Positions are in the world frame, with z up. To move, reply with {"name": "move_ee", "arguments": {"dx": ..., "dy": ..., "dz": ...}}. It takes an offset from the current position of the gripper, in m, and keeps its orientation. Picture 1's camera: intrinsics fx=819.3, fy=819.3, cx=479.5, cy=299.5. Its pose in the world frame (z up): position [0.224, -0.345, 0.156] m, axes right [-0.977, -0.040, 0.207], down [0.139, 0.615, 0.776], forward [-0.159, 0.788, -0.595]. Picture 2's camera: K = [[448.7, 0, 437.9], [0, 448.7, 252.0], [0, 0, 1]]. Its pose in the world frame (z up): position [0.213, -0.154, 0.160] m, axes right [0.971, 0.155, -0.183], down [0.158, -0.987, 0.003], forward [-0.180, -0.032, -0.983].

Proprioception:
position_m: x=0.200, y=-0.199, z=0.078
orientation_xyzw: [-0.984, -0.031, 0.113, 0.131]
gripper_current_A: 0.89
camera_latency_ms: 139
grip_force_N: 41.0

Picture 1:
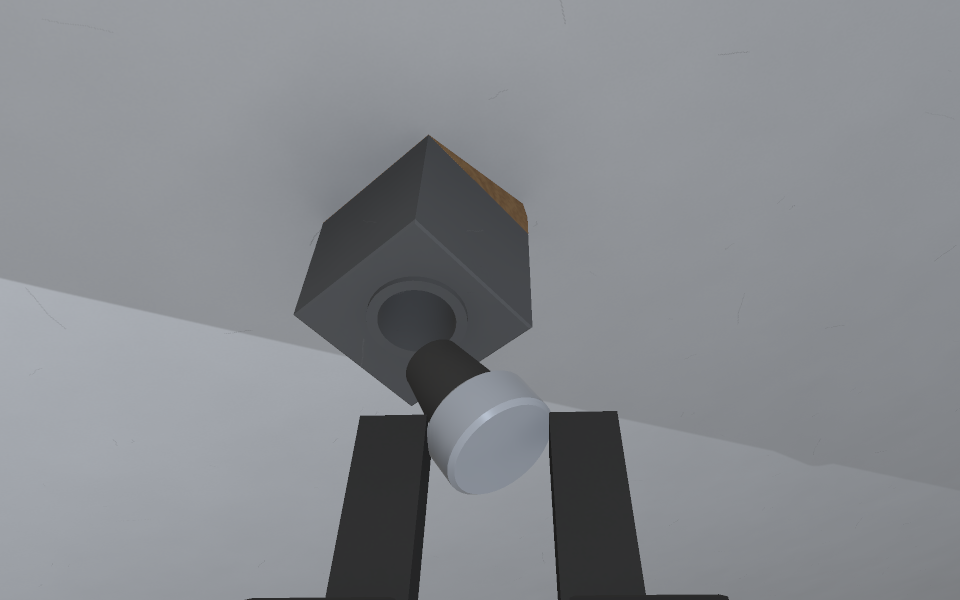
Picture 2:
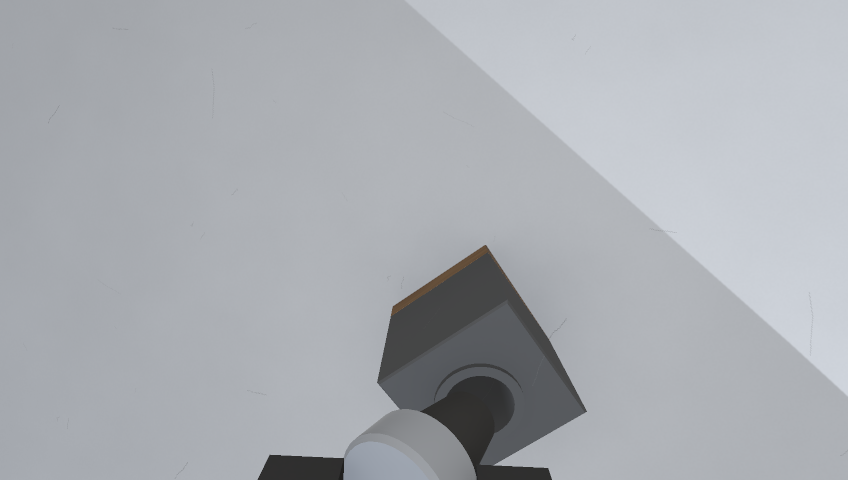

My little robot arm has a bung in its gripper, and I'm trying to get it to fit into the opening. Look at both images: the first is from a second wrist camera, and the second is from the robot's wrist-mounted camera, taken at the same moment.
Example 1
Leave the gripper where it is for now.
{"name": "move_ee", "arguments": {"dx": 0.000, "dy": 0.000, "dz": 0.000}}
